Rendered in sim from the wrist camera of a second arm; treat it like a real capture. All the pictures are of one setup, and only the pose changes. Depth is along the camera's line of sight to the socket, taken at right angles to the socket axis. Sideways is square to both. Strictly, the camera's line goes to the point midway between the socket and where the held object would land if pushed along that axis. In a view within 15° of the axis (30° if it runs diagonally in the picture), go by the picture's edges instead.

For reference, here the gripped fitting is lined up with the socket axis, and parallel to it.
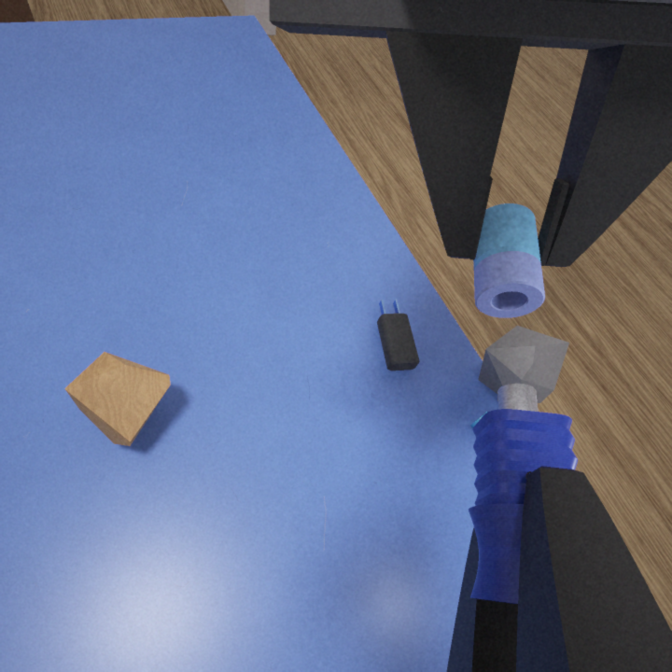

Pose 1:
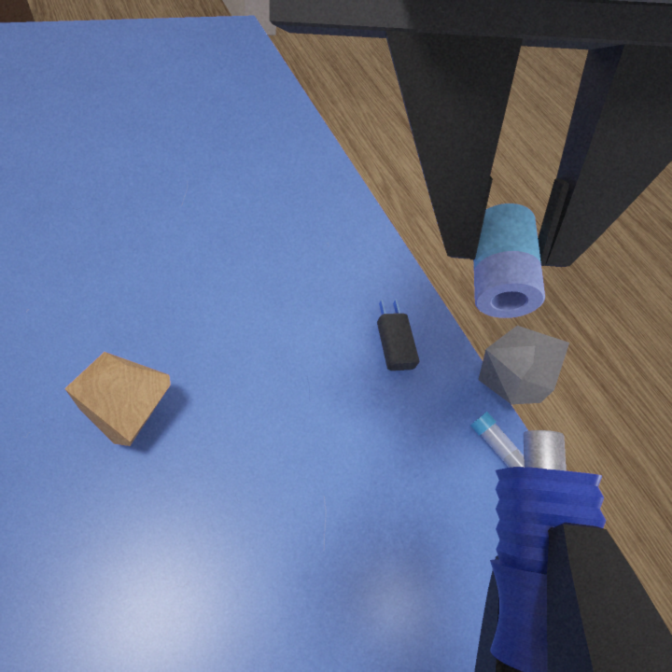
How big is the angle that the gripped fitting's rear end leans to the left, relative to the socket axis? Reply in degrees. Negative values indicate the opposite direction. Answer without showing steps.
+3

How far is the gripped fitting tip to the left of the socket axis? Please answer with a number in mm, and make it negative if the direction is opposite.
-4.1
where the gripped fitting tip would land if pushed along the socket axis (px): (529, 304)
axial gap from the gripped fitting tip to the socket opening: 29.4 mm
